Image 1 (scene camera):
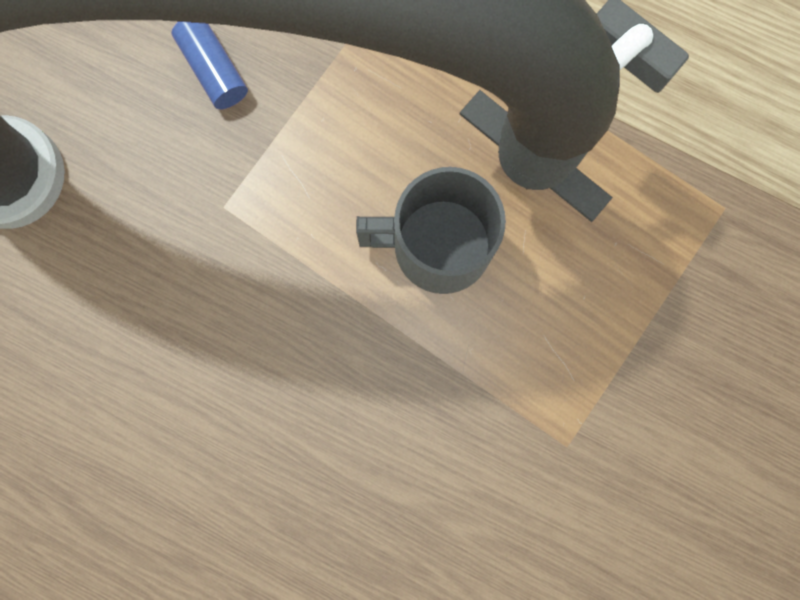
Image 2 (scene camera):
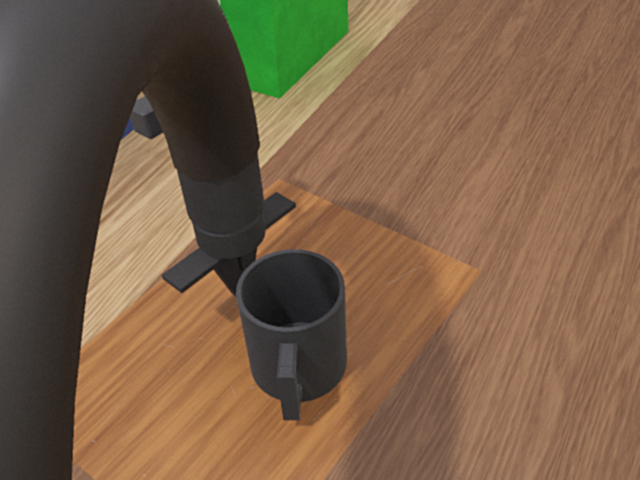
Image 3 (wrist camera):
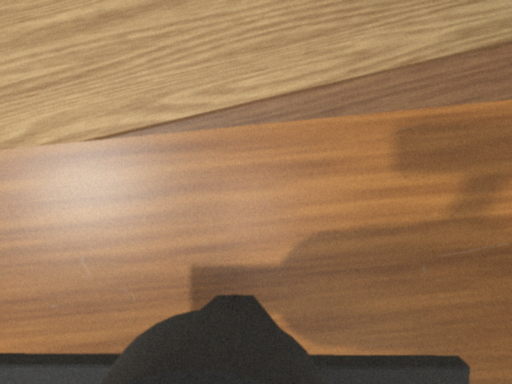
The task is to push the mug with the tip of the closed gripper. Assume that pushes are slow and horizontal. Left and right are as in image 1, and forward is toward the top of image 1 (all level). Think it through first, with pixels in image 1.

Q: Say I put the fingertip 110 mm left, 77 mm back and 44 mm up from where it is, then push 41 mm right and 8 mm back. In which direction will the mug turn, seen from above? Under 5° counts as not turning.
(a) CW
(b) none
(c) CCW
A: Center of mass: (437, 236)
Path: (385, 264) to (440, 274)
Looking along the push, its line passes 32 mm right of the center of mass.
Pushing on the right turns it counterclockwise.
Answer: c
